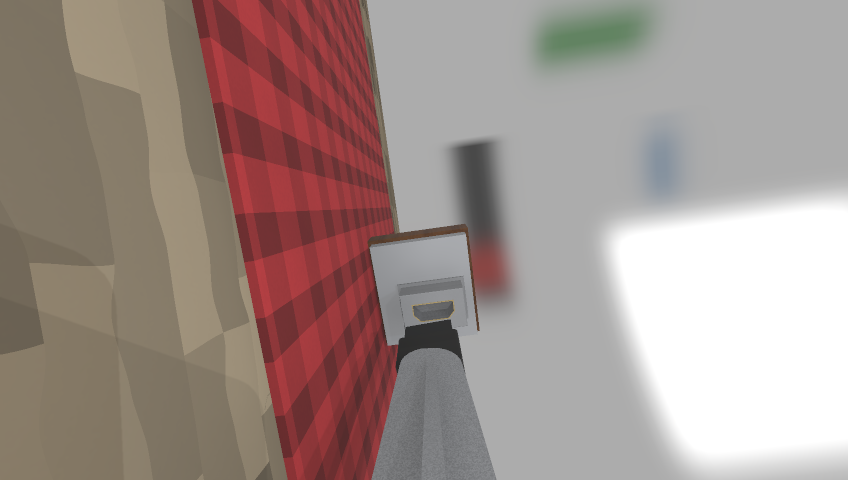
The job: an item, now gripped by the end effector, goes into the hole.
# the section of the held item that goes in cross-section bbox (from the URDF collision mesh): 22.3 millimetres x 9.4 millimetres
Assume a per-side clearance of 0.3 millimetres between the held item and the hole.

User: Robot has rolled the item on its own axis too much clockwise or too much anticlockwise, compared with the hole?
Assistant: anticlockwise
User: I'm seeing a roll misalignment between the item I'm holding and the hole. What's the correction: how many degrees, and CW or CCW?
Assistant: 3° CW
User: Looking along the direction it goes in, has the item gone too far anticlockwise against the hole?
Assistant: Yes
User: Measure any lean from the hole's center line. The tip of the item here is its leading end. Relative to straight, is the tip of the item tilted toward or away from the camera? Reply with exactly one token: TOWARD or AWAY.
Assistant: TOWARD
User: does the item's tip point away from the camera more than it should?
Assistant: no
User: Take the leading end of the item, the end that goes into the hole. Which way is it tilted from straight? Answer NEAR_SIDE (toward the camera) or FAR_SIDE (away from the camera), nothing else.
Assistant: NEAR_SIDE
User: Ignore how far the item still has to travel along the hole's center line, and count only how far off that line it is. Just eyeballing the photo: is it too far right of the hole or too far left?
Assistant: It's too far left.
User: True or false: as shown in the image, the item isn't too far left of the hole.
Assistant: False
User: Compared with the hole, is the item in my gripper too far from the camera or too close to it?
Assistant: It's too close to the camera.
